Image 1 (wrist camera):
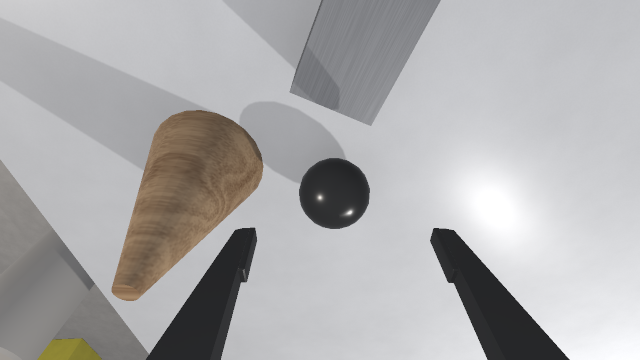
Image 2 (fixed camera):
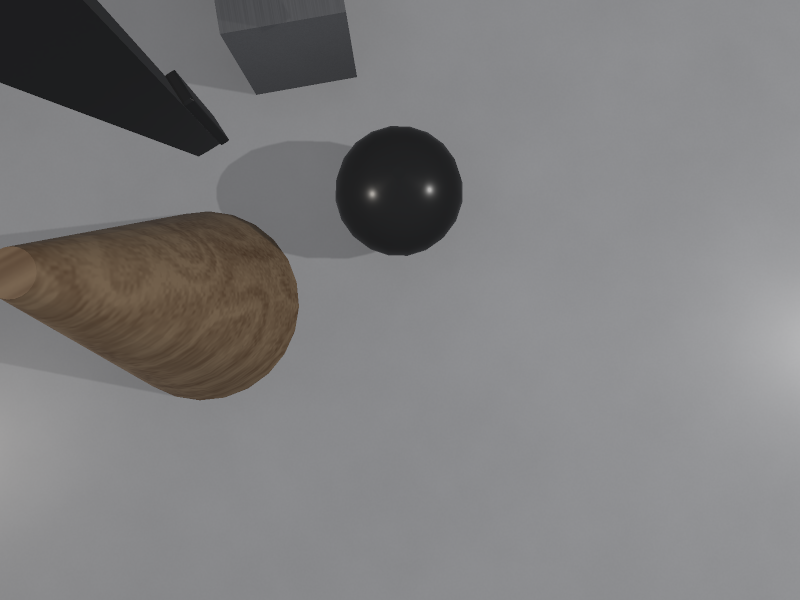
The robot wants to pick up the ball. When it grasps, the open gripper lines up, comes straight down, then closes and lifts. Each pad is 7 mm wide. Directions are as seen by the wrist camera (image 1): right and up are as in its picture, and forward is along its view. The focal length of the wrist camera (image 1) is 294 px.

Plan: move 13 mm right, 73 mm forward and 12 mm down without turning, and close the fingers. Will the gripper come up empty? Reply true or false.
true
